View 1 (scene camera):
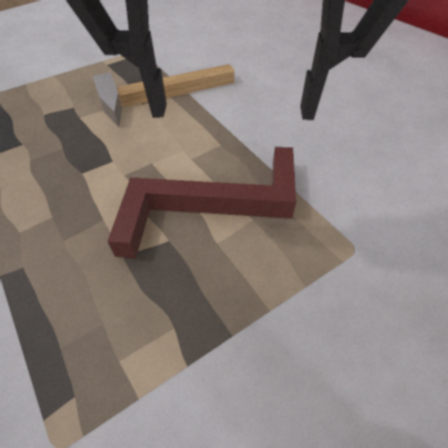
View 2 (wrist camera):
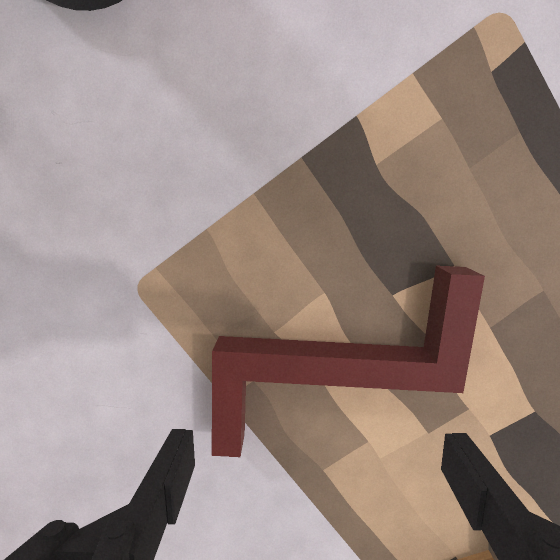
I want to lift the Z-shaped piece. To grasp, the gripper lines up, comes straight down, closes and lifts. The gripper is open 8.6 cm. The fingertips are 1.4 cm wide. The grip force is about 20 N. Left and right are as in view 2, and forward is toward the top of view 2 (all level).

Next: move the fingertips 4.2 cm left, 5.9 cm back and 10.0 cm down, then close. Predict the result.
It's held firmly, and lifts cleanly.

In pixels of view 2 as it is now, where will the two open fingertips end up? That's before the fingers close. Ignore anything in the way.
(171, 421) and (305, 422)

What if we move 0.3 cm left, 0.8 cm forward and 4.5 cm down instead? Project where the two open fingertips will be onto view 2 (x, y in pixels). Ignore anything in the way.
(210, 366) and (399, 368)

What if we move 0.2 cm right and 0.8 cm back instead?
(202, 466) and (446, 470)

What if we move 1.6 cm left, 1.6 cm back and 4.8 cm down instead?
(187, 409) and (366, 411)

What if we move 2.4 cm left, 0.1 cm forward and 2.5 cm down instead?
(150, 403) and (358, 405)
